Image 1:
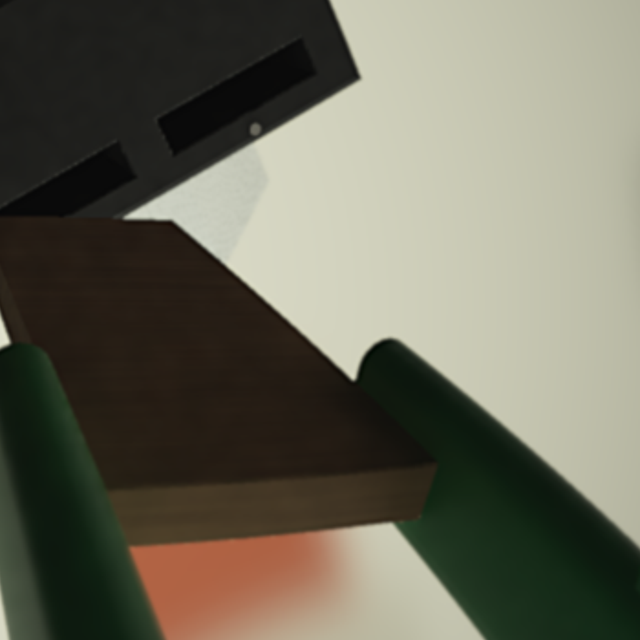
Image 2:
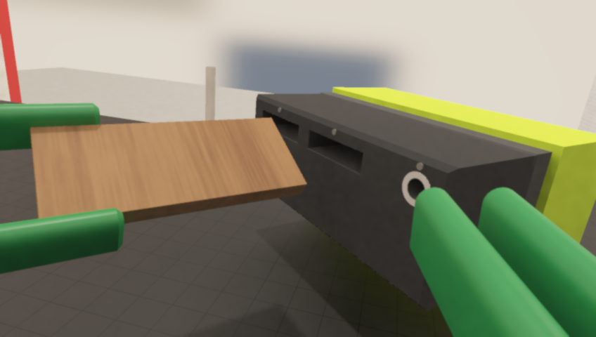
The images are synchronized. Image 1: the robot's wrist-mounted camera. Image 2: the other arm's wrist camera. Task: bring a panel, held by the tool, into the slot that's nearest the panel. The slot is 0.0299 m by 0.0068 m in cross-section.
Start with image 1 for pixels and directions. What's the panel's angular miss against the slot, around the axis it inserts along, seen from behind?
31 degrees clockwise

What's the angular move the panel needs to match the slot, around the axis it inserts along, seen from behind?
31 degrees counterclockwise

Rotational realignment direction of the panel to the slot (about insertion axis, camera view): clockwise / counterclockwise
counterclockwise
